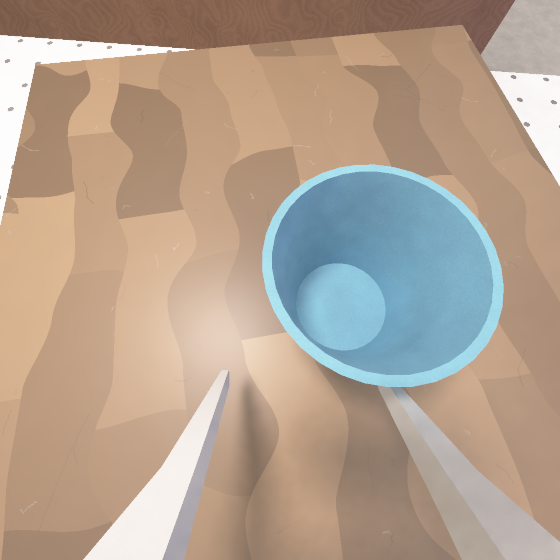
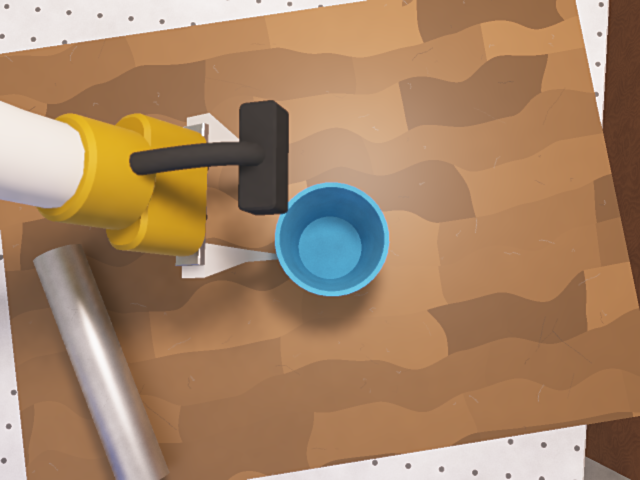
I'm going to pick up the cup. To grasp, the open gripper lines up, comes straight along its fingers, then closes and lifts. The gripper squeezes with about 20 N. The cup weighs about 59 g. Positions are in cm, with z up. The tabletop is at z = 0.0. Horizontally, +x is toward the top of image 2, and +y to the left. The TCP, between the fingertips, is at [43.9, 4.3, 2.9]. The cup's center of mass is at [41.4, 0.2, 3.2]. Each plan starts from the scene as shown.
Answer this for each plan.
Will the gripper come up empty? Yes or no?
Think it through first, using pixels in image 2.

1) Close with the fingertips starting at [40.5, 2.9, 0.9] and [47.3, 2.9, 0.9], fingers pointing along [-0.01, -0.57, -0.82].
Open fingertips: [297, 257] and [298, 177]
Their height above the table: 0.9 cm
Way in: a finger hits the cup at [289, 255].
Answer: Yes

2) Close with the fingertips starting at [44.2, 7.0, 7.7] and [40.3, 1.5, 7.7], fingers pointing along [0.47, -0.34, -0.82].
Open fingertips: [241, 199] and [315, 252]
Their height above the table: 7.7 cm
Way in: clear.
Between the pads: nothing. They close 0.5 cm short of it.
Answer: Yes
